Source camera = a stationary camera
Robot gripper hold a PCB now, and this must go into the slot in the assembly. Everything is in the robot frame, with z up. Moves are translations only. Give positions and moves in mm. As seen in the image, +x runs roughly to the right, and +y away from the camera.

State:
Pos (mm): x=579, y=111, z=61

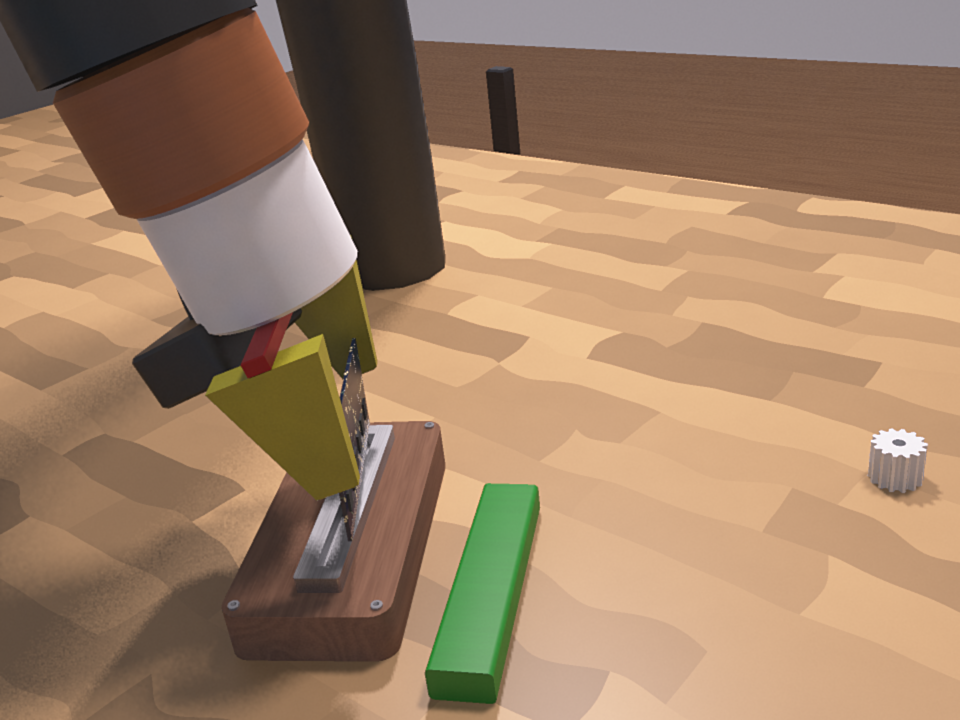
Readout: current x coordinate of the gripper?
579

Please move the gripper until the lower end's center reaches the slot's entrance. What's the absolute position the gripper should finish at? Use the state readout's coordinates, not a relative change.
x=573, y=112, z=53
